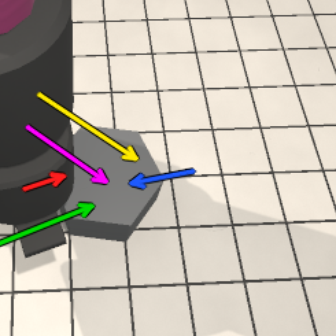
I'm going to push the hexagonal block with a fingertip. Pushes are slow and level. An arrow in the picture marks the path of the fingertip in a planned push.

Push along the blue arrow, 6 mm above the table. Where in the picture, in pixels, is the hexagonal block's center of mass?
(104, 183)

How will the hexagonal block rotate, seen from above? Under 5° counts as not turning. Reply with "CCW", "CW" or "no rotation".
no rotation
